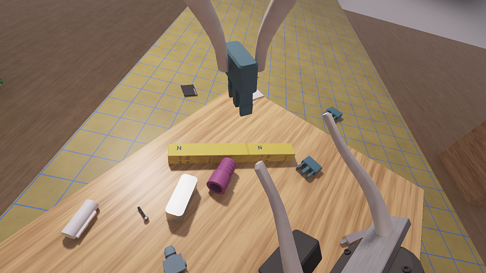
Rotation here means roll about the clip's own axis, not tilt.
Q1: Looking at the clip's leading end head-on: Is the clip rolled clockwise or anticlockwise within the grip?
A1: clockwise

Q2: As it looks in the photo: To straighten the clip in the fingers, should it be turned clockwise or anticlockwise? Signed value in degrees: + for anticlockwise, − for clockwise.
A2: -22

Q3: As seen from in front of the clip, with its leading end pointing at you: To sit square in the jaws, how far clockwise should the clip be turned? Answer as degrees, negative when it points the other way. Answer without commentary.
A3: -22
